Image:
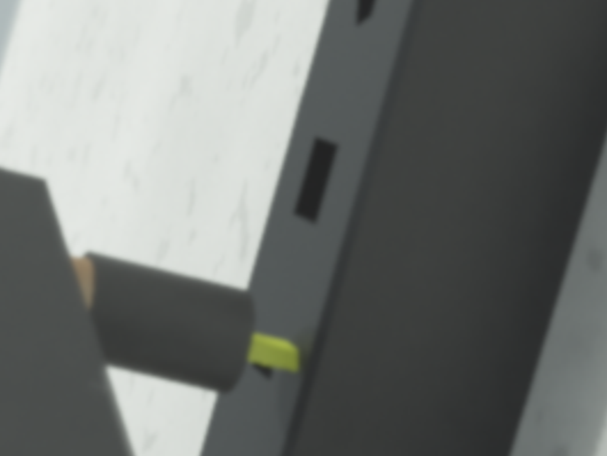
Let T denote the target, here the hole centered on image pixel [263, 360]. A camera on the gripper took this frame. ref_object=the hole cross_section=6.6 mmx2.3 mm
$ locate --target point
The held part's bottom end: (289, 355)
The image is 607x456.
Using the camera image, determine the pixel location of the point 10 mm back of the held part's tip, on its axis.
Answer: (174, 327)
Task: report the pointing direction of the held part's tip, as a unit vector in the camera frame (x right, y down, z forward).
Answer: [0.96, 0.24, 0.18]
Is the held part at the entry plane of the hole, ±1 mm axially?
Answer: yes
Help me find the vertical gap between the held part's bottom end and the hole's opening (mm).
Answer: 0.1
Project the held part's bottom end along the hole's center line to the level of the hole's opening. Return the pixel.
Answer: (291, 355)
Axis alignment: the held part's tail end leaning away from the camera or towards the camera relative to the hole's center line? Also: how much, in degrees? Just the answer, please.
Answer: 0°
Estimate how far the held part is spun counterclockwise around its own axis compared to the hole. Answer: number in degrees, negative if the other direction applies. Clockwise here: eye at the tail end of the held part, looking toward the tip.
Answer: 0
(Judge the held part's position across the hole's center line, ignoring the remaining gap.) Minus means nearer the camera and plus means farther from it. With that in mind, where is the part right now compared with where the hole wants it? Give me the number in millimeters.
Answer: -7.0 mm
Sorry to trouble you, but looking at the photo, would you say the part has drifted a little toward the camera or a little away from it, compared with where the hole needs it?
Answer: toward
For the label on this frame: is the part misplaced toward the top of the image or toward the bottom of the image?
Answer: Top
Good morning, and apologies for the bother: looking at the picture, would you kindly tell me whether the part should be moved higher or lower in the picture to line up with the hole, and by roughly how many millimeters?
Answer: Lower, by 1.0 mm
